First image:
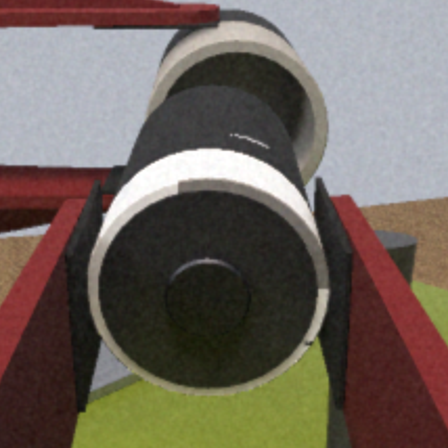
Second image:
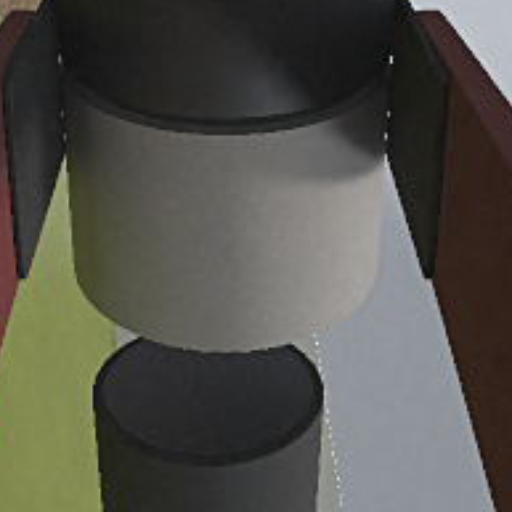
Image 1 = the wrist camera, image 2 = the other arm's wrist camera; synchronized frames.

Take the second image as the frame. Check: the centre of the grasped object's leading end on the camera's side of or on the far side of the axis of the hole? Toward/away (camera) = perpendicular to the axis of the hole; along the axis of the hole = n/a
camera's side

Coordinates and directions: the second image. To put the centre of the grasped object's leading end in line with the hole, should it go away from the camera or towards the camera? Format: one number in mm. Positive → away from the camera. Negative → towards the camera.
+4.3

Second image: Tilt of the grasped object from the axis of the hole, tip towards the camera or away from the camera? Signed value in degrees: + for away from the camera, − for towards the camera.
+1
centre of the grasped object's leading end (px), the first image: (213, 163)
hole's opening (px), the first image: (236, 129)
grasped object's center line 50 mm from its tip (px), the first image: (207, 294)
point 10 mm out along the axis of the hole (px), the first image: (239, 144)
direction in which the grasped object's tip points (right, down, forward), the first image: [0.02, -0.18, 0.98]
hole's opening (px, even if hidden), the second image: (225, 260)
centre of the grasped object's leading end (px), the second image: (208, 386)
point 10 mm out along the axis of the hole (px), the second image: (225, 331)
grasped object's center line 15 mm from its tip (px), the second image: (209, 478)
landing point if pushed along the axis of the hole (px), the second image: (207, 283)
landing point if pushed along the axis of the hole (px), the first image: (212, 140)

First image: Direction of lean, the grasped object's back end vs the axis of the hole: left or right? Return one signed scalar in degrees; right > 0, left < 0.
-1
